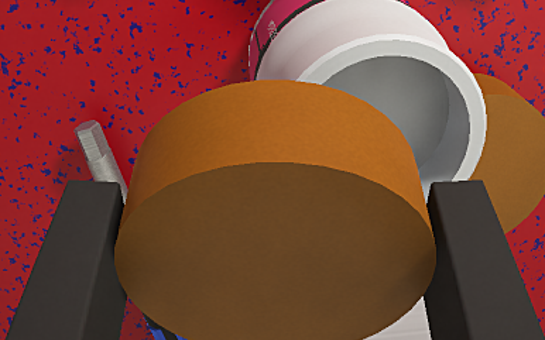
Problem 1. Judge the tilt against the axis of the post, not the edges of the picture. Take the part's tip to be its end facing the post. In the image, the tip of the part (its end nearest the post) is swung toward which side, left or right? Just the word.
right
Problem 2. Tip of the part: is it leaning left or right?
Right.
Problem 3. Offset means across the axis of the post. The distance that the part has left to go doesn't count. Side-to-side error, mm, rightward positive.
-24 mm
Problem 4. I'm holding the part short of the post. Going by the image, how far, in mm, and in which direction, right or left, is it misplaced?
24 mm, left
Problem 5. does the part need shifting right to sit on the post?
yes
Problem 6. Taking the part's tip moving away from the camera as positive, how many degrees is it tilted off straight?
-13.5°
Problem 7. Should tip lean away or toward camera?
away
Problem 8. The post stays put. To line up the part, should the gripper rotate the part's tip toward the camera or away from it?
Rotate the tip 13.5° away from the camera.
